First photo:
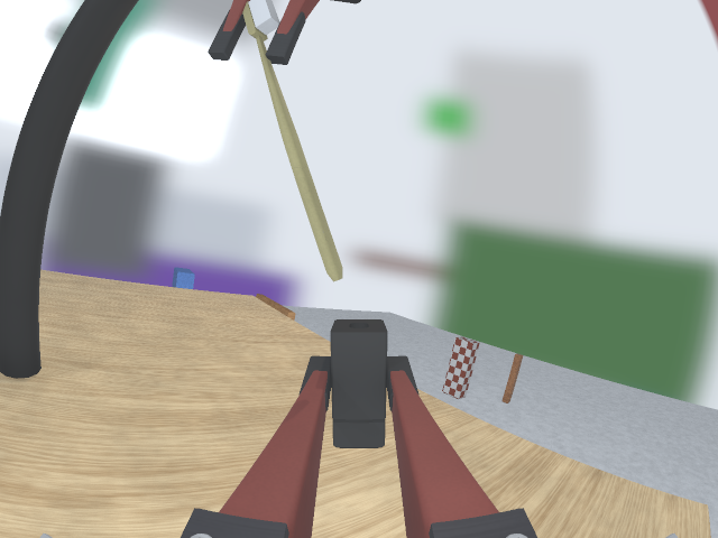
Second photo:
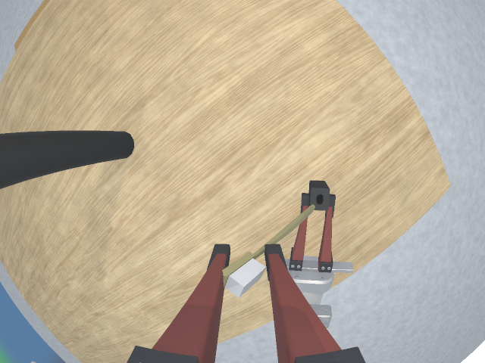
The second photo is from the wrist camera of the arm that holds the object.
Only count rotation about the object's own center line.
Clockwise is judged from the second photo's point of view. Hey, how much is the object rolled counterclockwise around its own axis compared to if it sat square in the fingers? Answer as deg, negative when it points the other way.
-20
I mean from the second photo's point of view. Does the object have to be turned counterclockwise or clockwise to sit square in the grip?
Counterclockwise
